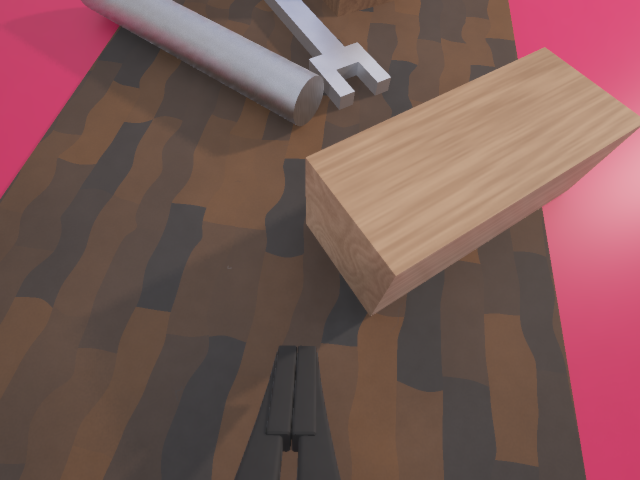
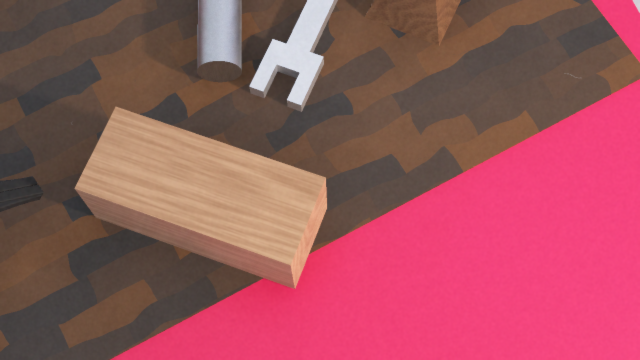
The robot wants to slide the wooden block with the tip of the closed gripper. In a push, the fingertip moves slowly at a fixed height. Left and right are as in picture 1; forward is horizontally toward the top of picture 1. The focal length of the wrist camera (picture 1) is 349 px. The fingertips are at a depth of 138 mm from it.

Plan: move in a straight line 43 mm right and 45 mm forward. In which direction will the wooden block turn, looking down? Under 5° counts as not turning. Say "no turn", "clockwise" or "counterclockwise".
no turn
